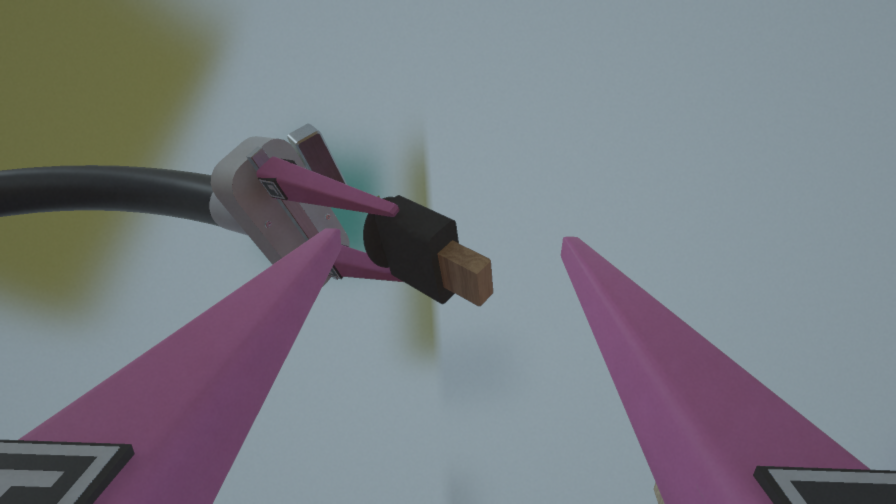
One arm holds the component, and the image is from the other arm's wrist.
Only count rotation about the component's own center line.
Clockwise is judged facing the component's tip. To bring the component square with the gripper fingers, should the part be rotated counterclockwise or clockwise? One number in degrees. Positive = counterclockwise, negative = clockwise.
8
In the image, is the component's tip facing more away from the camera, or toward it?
Toward
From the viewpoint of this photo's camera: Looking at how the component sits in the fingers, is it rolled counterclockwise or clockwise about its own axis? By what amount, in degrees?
Clockwise, 8°
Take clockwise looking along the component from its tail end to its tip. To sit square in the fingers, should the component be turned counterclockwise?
No
